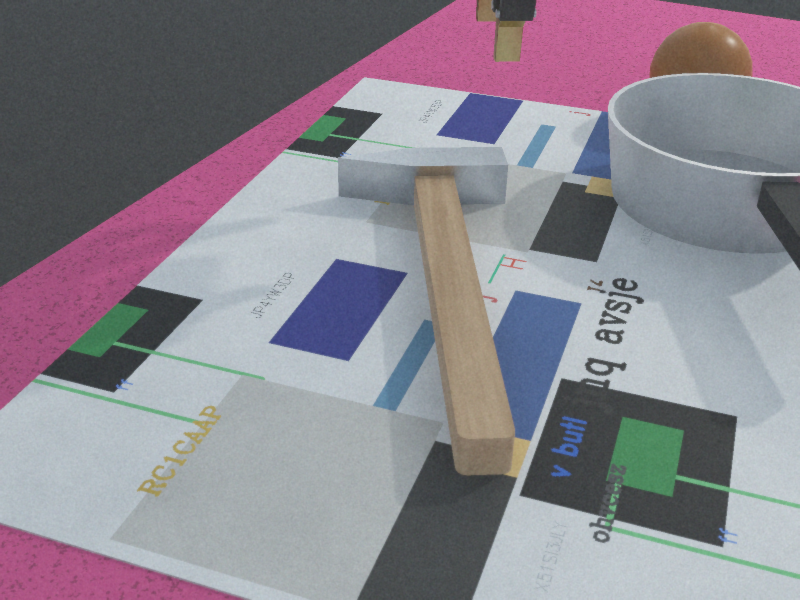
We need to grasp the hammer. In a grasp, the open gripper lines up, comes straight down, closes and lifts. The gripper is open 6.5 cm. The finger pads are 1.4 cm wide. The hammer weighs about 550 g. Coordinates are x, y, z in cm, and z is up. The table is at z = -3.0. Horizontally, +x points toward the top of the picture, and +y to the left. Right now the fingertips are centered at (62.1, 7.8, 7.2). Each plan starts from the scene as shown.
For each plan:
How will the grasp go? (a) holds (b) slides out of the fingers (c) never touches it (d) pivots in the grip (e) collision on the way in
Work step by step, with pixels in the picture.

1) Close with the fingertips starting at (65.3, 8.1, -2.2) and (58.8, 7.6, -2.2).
Open fingertips: (479, 160) and (494, 206)
Their height above the table: 0.8 cm
Way in: clear.
The fingers overlap it by 1.9 cm from their tips.
Width at the pads: 2.6 cm
Once gripped, the pads press on it head-on.
Weight: about 550 g
Center of mass: (439, 189), 3.7 cm horizontally from the middle of where it's gripped
The pads can hold that.
Answer: a

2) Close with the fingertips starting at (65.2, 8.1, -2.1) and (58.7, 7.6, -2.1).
Open fingertips: (479, 159) and (494, 205)
Their height above the table: 0.9 cm
Way in: clear.
The fingers overlap it by 1.8 cm from their tips.
Width at the pads: 2.6 cm
Once gripped, the pads press on it head-on.
Weight: about 550 g
Center of mass: (439, 189), 3.7 cm horizontally from the middle of where it's gripped
The pads can hold that.
Answer: a
